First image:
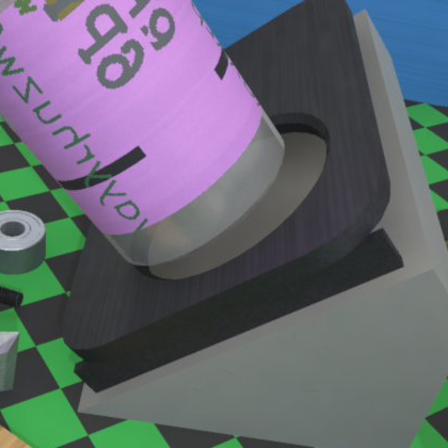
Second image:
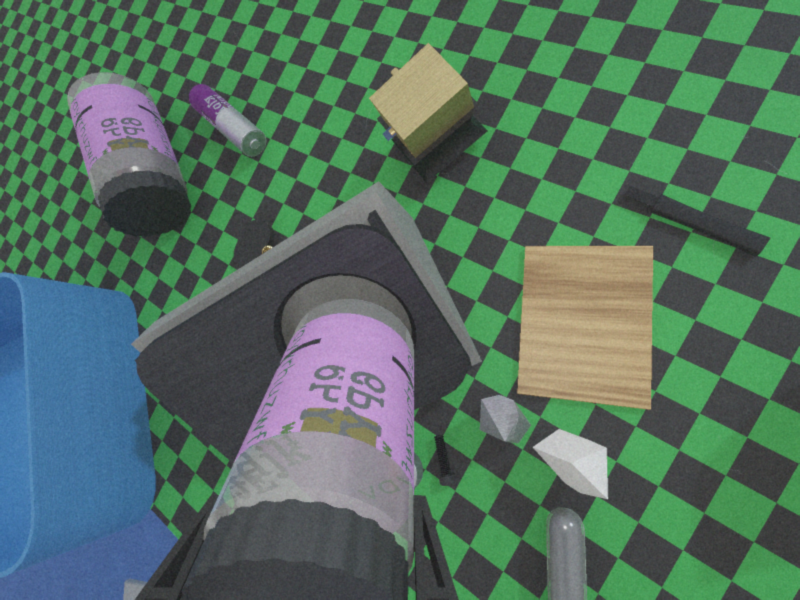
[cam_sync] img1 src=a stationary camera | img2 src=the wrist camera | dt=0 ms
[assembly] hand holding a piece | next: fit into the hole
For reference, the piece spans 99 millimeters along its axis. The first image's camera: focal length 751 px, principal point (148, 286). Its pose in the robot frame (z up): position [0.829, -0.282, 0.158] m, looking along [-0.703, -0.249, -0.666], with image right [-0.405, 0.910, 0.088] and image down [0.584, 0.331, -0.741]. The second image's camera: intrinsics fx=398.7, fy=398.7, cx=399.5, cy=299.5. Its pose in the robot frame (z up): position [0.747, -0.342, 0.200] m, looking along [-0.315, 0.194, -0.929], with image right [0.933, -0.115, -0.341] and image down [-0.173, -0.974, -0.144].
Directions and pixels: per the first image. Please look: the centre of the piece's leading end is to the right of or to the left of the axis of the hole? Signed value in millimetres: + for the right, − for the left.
-5.6
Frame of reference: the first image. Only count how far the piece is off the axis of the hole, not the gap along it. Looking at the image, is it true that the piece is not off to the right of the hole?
Yes
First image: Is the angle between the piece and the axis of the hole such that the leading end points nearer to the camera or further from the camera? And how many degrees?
2° nearer
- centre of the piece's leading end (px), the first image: (202, 199)
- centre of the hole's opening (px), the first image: (223, 192)
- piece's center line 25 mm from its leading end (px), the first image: (147, 127)
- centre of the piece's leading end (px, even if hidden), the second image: (354, 348)
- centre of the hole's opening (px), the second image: (345, 338)
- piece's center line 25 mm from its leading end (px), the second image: (345, 388)
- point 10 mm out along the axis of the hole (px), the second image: (342, 351)
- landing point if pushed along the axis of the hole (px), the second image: (354, 346)
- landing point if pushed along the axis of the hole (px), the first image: (205, 203)
